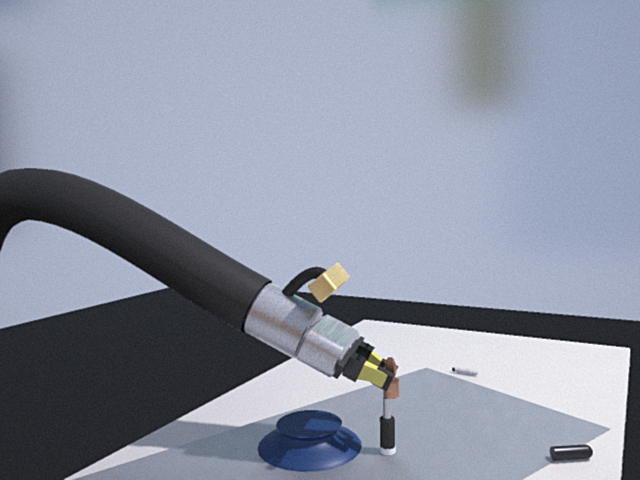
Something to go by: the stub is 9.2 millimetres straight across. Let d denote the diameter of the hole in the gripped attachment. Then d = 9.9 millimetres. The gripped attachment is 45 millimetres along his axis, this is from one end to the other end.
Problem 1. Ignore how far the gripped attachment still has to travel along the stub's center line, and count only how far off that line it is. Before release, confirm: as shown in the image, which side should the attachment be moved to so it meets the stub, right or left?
Left
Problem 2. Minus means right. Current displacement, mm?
-5 mm
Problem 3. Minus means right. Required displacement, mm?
5 mm
